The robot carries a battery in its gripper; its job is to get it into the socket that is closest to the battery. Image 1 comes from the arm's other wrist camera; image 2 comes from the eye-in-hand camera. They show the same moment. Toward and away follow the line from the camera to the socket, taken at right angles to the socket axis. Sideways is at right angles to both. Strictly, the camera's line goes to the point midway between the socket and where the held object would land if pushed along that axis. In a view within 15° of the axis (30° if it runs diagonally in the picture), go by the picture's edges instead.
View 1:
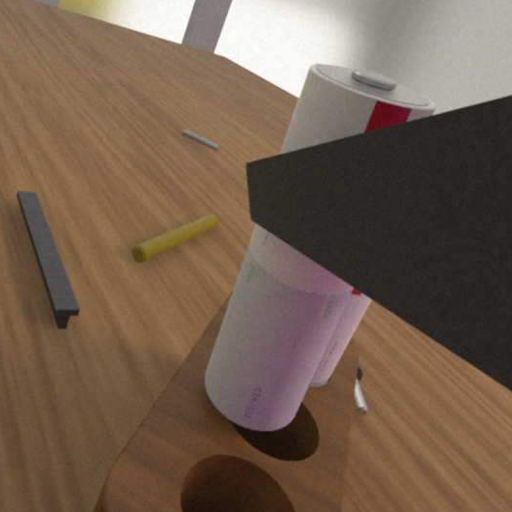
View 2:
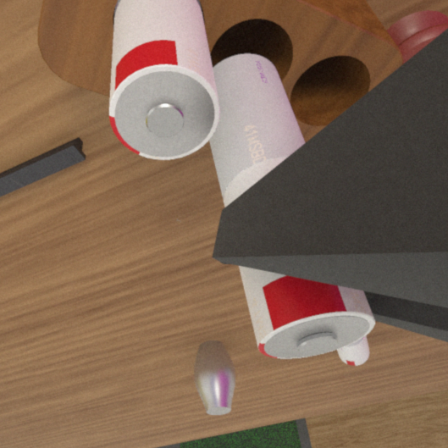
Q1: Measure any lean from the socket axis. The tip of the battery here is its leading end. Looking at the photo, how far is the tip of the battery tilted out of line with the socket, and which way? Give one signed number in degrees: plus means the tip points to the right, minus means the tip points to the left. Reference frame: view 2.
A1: -2°

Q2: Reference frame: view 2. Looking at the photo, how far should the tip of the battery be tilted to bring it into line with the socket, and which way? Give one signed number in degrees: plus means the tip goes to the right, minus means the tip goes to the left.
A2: 2°

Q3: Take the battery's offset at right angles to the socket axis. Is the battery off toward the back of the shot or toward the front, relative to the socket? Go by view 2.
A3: Toward the back

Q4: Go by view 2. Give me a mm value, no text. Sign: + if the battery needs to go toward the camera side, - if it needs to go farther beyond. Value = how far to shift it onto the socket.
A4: 4.5

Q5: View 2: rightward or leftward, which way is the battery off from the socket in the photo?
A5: leftward

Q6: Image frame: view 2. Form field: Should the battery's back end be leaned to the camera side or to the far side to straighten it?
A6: The back end should be leaned 6° to the camera side.
